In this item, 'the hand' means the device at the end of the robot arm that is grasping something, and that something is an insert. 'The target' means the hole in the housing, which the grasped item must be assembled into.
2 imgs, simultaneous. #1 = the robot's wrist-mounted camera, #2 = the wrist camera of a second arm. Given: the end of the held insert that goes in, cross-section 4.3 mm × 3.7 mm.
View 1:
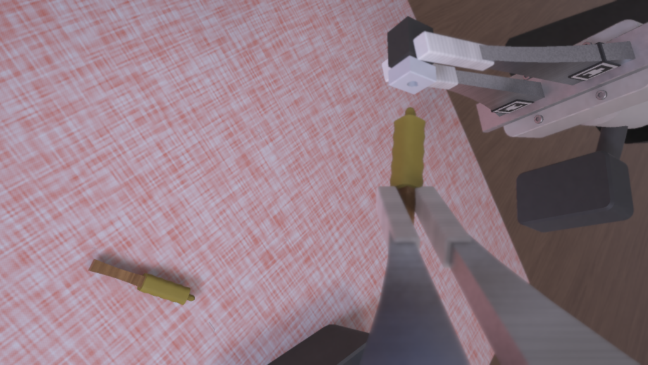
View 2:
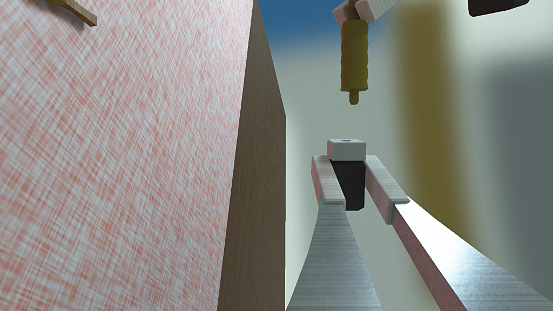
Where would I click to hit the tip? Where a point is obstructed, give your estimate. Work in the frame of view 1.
(410, 108)

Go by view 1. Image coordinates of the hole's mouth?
(412, 83)

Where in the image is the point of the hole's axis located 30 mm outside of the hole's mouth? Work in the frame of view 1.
(415, 155)

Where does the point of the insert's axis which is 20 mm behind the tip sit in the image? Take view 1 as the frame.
(407, 158)

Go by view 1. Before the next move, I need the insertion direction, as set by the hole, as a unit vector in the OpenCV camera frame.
[0.02, -0.96, 0.29]

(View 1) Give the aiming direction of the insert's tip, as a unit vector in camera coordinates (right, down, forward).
[0.12, -0.93, 0.35]

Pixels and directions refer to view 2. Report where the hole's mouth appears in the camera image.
(345, 140)

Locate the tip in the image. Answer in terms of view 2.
(353, 104)

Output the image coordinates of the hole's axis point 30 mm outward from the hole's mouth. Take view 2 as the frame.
(347, 61)

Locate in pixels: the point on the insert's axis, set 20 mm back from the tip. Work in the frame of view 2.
(354, 53)

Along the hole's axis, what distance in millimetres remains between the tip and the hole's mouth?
14 mm

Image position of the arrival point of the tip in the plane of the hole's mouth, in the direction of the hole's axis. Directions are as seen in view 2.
(353, 139)

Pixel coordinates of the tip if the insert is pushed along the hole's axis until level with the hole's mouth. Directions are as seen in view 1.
(408, 75)

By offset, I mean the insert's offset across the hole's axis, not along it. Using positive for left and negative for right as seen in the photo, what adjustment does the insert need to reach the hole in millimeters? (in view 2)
+3 mm

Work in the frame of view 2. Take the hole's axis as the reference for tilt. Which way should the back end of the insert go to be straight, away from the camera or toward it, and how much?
Toward the camera, 7 degrees.

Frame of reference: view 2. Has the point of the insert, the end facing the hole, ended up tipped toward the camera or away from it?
Toward the camera

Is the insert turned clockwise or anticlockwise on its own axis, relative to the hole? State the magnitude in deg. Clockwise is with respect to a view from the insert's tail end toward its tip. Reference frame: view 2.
Hard to tell from this view: somewhere between 8° clockwise and 23° anticlockwise. A closer look or another angle would help.

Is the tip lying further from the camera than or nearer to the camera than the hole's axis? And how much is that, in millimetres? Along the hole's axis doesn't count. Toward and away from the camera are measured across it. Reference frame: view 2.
6 mm further

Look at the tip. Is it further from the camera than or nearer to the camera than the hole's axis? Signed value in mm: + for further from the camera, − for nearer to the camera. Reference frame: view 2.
6
